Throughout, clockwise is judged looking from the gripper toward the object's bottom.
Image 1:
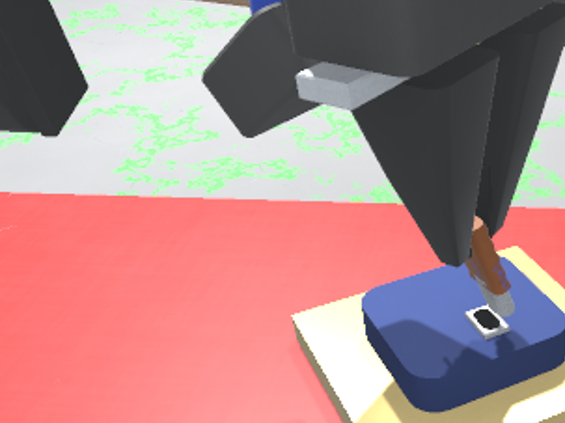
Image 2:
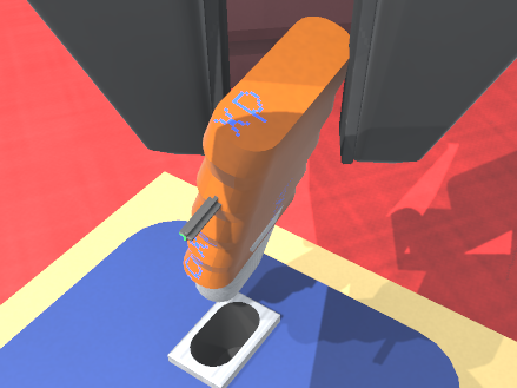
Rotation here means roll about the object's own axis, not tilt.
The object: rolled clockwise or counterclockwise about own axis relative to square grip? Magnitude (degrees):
Clockwise, 29 degrees

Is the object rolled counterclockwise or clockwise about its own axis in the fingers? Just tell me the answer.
Clockwise

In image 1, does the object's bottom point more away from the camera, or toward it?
Away

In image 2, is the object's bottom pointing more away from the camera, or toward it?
Away
